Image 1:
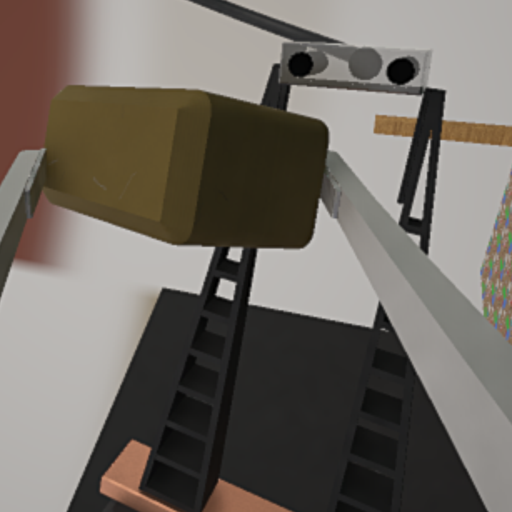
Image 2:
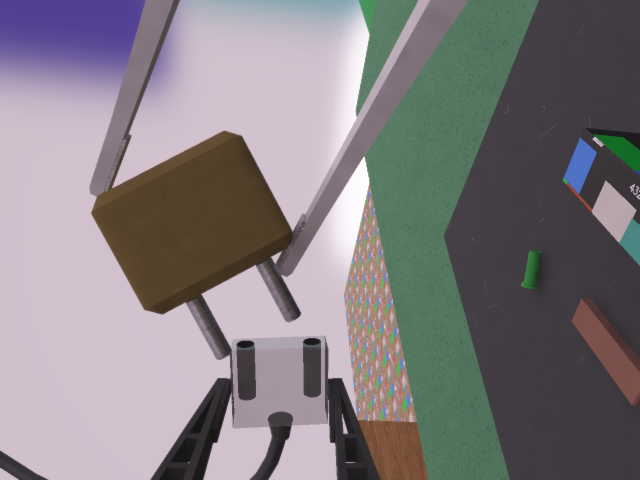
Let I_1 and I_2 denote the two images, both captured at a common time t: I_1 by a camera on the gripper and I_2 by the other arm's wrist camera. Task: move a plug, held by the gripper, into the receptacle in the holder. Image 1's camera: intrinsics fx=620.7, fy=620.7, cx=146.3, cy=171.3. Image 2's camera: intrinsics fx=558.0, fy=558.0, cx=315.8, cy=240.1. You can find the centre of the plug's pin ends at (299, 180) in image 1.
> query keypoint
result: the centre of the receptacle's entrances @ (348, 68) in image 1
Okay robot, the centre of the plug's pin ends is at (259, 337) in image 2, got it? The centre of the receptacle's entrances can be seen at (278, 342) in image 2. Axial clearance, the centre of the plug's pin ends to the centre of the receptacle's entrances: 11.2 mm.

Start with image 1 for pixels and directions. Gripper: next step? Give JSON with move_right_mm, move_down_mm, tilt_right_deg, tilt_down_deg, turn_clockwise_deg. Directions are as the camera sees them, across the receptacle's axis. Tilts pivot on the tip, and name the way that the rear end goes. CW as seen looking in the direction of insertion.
{"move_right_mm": 6.0, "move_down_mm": -21.0, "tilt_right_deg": 26, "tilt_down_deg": 13, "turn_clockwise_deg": 2}

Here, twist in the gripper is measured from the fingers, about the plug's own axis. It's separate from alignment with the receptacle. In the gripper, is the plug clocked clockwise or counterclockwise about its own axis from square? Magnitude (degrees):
clockwise, 14°
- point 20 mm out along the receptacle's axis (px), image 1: (330, 72)
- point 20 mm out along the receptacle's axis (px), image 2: (277, 276)
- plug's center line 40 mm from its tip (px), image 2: (180, 191)
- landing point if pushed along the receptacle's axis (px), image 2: (261, 379)
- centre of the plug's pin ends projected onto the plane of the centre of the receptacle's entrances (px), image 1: (312, 169)

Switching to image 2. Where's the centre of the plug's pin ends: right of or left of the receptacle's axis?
left

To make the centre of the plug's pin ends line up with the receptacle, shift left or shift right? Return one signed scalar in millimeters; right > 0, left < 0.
5.0

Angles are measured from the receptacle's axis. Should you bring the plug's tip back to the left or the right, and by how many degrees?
The left, 27°

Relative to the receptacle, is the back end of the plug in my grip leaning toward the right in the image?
No
